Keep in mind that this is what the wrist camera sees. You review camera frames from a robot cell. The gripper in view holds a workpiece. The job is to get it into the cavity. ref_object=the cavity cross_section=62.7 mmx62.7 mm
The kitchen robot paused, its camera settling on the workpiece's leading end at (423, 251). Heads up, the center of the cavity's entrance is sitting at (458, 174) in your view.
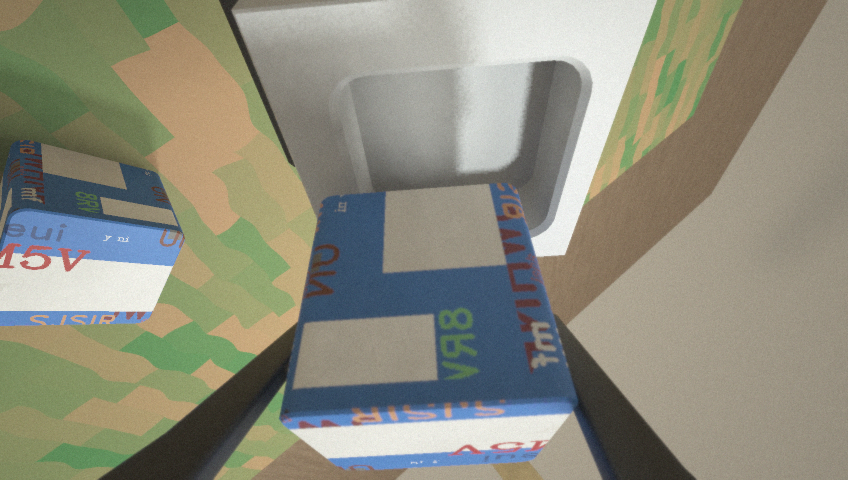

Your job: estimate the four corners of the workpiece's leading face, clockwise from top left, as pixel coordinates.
(319, 196), (516, 181), (498, 290), (357, 299)
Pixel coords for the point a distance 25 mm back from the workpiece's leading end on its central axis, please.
(426, 319)
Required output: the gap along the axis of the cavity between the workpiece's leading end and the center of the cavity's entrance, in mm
11.5
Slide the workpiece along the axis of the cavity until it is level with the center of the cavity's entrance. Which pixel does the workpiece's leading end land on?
(422, 225)
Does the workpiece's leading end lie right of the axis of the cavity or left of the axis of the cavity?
left
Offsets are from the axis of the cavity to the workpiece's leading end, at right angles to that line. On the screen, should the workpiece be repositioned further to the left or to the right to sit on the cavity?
It should be repositioned further to the right.
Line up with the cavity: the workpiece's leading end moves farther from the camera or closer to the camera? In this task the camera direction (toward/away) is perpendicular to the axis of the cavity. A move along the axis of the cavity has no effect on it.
closer
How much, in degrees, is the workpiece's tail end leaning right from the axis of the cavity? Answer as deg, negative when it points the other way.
0
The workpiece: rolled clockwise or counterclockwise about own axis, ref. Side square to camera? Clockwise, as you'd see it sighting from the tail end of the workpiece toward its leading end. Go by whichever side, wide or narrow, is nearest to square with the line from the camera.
counterclockwise
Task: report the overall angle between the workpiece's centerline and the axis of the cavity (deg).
0
